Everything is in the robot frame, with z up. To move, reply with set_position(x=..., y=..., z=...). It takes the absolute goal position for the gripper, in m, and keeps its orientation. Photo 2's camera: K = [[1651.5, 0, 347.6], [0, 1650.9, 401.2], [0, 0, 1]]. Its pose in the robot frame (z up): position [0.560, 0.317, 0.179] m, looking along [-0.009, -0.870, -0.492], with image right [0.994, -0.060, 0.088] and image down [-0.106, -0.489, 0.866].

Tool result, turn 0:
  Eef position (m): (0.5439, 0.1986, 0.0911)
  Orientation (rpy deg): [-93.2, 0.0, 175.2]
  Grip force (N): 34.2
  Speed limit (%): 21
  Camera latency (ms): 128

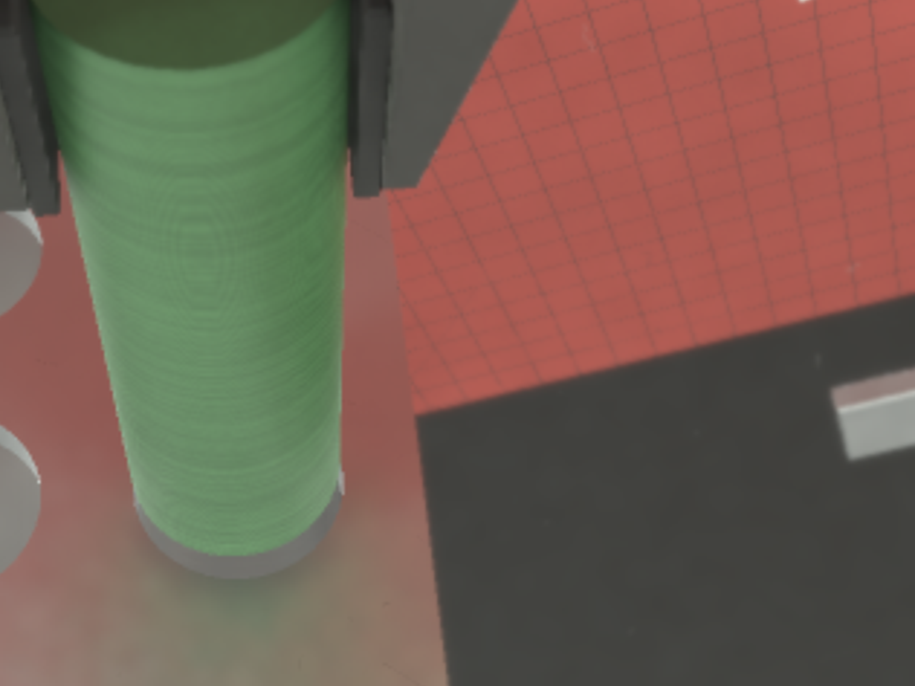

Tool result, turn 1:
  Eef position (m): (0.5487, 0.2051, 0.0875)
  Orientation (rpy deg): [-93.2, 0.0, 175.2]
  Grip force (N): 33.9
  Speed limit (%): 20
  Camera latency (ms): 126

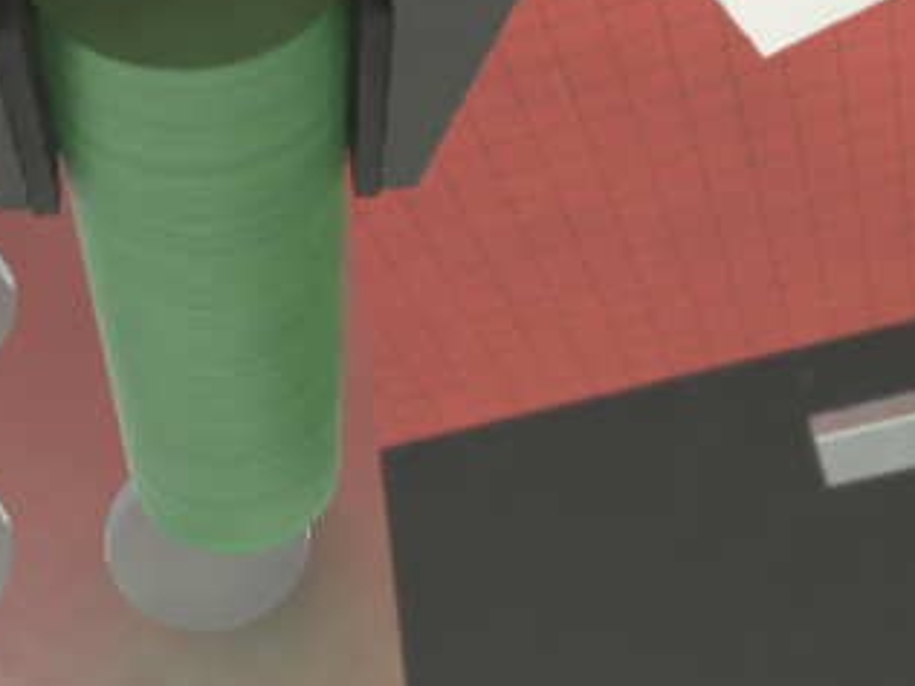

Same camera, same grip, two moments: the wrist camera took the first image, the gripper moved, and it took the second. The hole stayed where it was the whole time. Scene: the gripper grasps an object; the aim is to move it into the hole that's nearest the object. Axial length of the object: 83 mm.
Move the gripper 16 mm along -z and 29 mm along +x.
set_position(x=0.5777, y=0.2051, z=0.0715)

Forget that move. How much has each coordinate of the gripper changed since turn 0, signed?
(0.0048, 0.0065, -0.0036)
